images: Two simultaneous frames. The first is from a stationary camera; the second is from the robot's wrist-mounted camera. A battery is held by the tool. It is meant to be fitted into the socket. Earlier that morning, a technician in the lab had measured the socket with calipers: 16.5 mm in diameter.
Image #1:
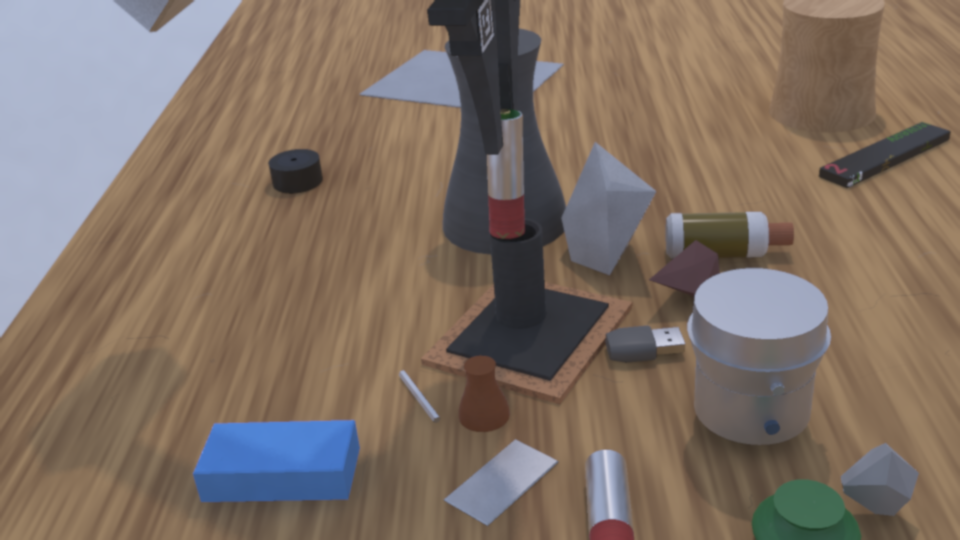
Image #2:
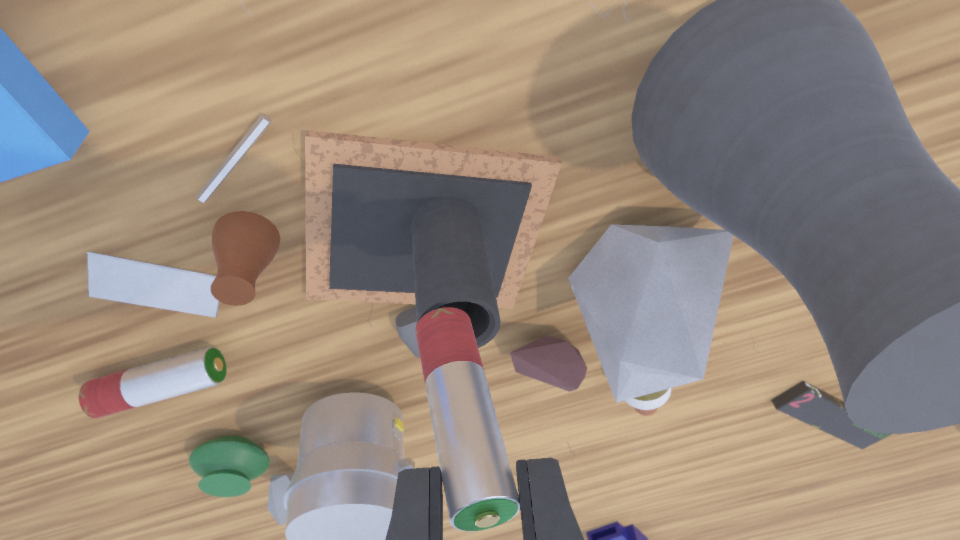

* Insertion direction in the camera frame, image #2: [-0.12, -0.69, 0.72]
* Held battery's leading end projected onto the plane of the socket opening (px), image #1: (507, 234)
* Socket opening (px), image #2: (459, 326)
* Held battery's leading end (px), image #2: (442, 325)
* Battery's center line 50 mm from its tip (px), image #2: (486, 515)
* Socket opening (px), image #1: (515, 230)
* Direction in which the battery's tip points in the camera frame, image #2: [-0.21, -0.68, 0.70]
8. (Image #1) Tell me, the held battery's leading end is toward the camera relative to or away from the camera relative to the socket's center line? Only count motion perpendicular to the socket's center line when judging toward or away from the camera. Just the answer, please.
Toward
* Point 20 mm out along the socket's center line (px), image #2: (466, 390)
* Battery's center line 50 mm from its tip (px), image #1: (503, 114)
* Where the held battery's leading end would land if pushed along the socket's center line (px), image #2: (442, 322)
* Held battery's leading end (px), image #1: (507, 232)
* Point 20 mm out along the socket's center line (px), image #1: (513, 186)
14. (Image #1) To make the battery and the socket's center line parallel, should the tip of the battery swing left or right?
Right
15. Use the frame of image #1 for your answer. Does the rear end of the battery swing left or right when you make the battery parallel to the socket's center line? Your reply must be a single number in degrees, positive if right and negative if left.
-2
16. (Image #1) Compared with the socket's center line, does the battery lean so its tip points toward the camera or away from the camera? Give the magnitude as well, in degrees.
Toward, 5 degrees
